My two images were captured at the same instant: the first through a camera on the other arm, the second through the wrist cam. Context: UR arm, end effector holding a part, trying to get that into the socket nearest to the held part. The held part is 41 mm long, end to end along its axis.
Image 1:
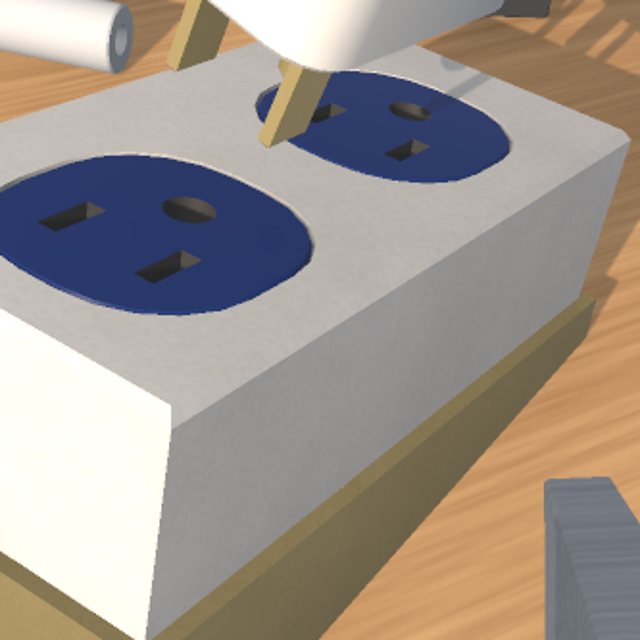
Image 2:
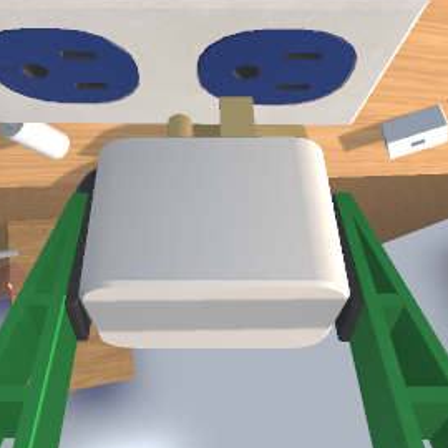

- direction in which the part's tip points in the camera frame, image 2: [0.01, -0.79, 0.62]
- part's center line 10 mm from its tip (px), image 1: x=298, y=6
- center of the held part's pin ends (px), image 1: x=264, y=89
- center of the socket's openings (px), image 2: x=274, y=72
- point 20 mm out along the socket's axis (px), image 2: x=278, y=159
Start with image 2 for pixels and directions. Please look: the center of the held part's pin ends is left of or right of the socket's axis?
left
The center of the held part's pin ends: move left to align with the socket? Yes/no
no
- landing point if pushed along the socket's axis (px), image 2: x=209, y=67
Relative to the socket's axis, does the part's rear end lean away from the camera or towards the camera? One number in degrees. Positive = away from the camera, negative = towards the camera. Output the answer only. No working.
-15
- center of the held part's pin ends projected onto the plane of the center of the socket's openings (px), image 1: x=248, y=195
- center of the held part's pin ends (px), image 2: x=208, y=119
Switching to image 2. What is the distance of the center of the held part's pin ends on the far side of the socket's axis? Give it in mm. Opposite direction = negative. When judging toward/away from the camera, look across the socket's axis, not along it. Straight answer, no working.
-3.0
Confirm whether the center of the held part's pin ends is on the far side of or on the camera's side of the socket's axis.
camera's side
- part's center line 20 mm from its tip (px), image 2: x=210, y=204
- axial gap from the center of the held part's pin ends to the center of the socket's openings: 12.3 mm
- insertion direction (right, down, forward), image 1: [-0.19, 0.78, 0.59]
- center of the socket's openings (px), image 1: x=152, y=226
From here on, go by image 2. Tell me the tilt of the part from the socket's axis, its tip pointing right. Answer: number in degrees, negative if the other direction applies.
-2
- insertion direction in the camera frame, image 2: [0.02, -0.92, 0.39]
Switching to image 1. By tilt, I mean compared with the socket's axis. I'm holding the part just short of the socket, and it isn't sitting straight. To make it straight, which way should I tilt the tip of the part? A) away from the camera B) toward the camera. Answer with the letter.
B
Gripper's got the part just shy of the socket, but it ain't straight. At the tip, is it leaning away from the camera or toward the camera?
Away
